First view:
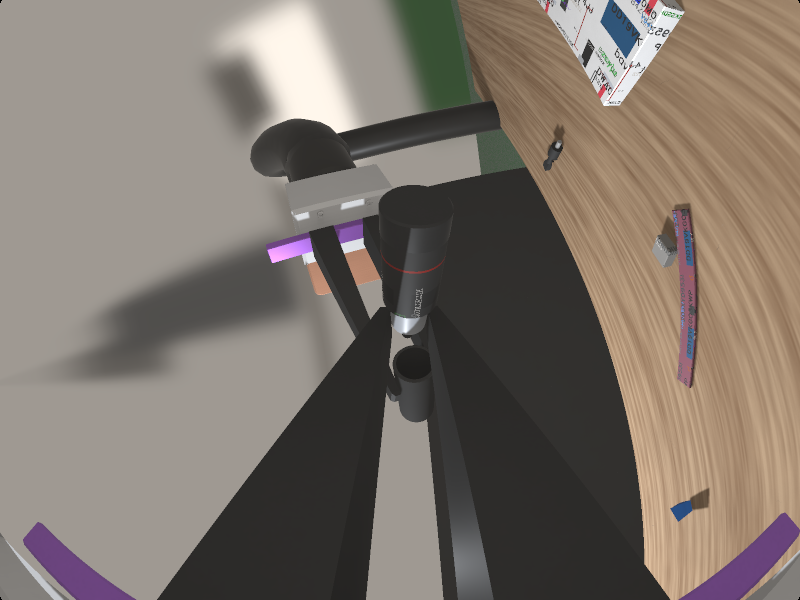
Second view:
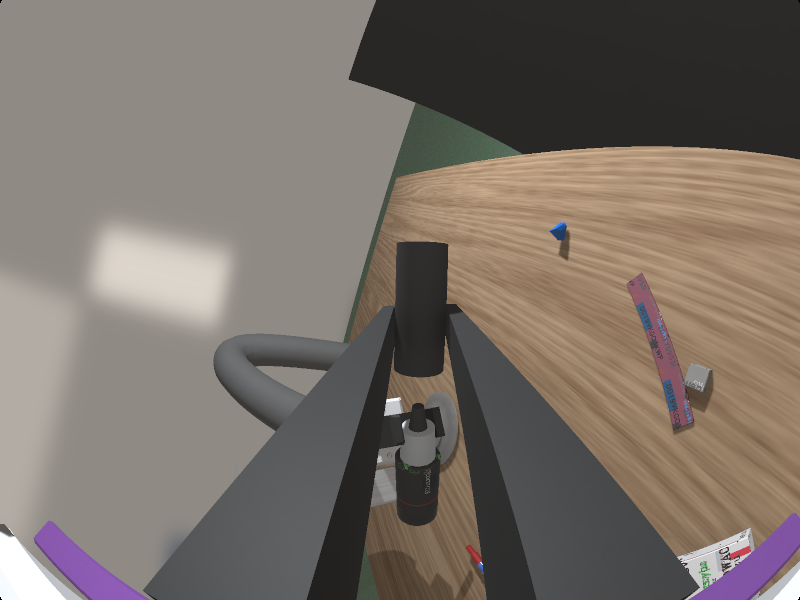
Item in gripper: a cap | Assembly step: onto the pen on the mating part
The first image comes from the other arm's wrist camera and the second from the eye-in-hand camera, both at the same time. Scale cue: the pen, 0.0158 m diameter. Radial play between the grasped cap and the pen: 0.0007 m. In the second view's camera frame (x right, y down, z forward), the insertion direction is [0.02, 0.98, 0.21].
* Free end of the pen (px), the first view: [407, 333]
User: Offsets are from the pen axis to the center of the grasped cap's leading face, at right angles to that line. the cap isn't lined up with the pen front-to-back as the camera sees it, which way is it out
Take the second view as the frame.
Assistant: back, away from the camera
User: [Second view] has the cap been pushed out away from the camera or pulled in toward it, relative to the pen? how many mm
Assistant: pushed out away from the camera, 9 mm
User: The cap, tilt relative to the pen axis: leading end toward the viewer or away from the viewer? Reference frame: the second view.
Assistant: Toward
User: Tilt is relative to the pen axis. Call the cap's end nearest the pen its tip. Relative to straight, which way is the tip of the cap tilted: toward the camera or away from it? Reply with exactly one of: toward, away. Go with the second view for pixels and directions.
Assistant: toward
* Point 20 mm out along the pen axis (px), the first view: [405, 354]
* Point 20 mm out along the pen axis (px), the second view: [418, 361]
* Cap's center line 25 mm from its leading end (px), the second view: [420, 309]
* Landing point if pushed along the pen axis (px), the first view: [416, 350]
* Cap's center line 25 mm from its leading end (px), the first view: [415, 387]
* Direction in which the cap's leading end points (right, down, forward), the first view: [-0.06, -0.68, -0.73]
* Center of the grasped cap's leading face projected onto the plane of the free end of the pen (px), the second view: [418, 394]
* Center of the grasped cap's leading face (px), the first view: [414, 362]
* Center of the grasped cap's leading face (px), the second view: [418, 369]
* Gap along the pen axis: 12 mm
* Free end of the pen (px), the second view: [418, 405]
